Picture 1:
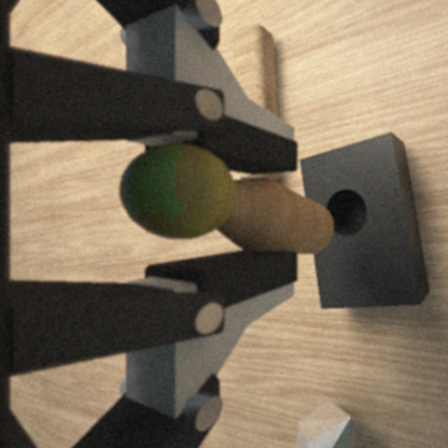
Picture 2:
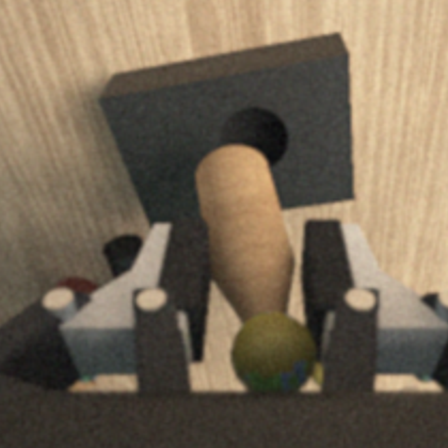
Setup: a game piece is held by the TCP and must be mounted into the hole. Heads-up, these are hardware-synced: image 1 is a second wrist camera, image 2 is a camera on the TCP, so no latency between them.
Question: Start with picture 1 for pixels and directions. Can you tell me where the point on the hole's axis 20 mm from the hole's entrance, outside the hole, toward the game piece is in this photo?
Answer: (317, 212)
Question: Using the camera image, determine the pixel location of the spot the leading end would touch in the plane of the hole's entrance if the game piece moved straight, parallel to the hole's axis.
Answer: (340, 225)
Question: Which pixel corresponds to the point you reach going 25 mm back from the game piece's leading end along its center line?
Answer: (267, 216)
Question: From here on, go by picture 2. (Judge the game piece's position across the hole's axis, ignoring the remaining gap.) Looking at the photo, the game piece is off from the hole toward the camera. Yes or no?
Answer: Yes
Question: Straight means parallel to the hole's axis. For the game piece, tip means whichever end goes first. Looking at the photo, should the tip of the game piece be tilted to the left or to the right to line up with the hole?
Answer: To the right.
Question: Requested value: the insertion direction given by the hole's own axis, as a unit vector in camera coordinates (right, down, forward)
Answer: [0.00, -0.68, 0.73]
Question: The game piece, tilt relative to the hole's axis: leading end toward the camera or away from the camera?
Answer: toward
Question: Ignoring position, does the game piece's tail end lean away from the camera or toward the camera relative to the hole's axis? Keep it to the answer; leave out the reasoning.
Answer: away
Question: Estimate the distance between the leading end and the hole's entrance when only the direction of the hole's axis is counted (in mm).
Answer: 21.6
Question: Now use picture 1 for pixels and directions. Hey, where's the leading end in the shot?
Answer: (309, 228)
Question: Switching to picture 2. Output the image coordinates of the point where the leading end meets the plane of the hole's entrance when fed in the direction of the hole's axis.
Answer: (235, 133)
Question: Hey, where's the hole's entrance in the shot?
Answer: (254, 140)
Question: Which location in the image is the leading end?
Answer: (232, 174)
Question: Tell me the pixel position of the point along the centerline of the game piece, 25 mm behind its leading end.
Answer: (250, 252)
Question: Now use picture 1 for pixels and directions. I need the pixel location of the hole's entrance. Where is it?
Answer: (345, 212)
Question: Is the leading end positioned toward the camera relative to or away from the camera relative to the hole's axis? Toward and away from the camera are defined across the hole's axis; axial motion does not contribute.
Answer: away
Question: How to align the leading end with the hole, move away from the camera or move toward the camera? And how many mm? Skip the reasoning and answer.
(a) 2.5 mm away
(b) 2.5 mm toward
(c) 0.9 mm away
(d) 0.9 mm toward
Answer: b
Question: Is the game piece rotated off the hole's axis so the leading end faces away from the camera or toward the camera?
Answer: away
